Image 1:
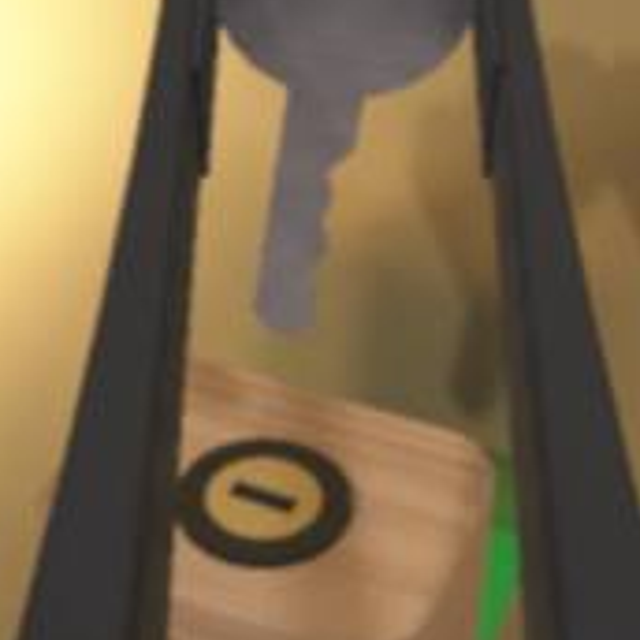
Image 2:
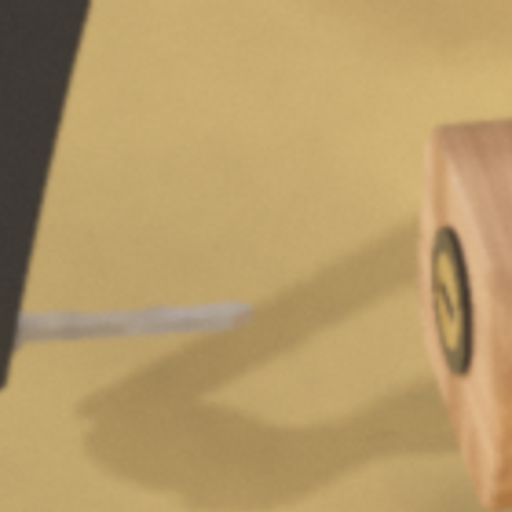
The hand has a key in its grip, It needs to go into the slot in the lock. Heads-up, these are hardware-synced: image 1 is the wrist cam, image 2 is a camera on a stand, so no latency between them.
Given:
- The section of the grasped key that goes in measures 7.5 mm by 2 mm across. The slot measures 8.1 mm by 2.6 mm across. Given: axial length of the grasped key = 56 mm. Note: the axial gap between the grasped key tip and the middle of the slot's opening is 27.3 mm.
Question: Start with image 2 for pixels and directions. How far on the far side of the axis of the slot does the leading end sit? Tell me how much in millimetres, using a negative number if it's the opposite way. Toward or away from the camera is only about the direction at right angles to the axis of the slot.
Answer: 2.1

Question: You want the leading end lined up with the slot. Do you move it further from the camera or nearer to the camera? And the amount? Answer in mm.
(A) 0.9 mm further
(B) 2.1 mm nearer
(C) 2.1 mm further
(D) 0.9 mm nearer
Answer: B

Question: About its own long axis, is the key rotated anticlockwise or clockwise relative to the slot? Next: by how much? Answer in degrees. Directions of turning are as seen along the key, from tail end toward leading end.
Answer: anticlockwise, 23°

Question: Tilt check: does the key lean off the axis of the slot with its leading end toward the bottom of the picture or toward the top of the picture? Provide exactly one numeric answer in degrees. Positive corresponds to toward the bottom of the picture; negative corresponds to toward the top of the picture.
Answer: 3

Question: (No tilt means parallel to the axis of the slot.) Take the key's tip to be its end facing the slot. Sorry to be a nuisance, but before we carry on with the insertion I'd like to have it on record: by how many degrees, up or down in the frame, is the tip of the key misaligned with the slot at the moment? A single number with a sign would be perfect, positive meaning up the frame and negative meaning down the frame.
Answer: -3°

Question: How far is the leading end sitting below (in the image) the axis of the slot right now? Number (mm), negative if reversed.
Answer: -1.4

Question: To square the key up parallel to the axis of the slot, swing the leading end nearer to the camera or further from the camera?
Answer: further
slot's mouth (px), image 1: (263, 497)
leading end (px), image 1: (283, 329)
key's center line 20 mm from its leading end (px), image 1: (310, 182)
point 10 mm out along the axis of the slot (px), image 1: (262, 438)
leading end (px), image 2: (252, 313)
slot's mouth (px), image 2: (447, 301)
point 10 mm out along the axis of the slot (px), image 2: (377, 309)
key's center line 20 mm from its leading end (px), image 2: (108, 322)
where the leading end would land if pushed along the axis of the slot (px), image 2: (443, 291)
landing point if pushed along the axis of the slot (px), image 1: (284, 502)
